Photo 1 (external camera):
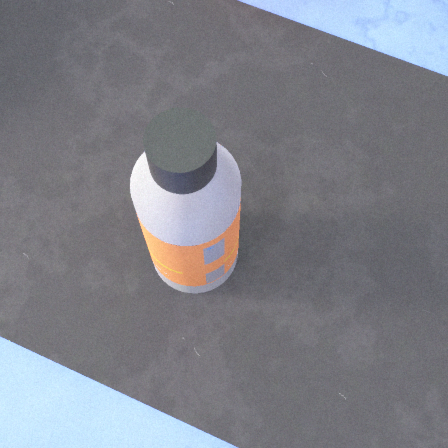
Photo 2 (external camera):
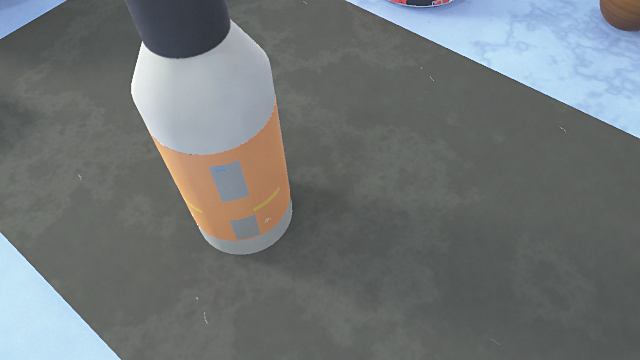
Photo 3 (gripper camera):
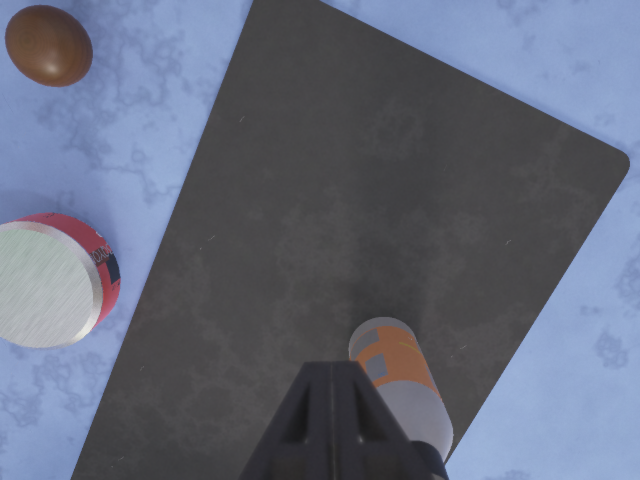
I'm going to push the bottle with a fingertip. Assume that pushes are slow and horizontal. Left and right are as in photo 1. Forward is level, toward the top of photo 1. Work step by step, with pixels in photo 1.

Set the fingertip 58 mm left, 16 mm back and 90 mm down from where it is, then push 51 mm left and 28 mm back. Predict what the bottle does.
Center of mass: (189, 214)
Path: (287, 101) to (163, 162)
The push is 120 mm up, and the edge of the base is 24 mm past the center of mass.
Tipping takes table friction over about 0.2, and most tables have more.
Answer: It starts to tip over.
